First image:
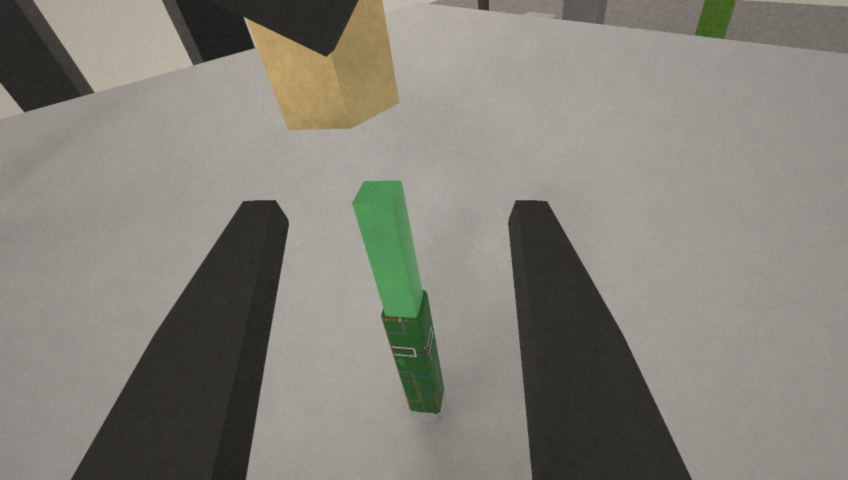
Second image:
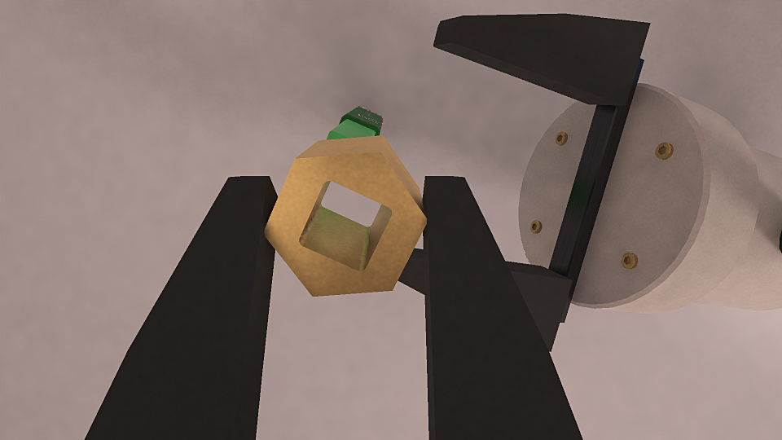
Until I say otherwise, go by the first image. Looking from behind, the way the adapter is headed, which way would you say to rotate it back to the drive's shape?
Counterclockwise.
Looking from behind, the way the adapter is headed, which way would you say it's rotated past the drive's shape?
Clockwise.
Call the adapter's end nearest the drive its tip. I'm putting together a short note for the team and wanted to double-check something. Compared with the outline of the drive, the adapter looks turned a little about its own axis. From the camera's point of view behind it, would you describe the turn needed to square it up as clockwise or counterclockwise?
Counterclockwise
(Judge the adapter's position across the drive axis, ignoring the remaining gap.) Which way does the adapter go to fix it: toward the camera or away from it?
Away from the camera, 5.9 mm.
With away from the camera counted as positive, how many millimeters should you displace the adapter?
5.9 mm
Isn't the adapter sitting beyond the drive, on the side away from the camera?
No
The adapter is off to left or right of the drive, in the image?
Left
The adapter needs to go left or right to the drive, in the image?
Right
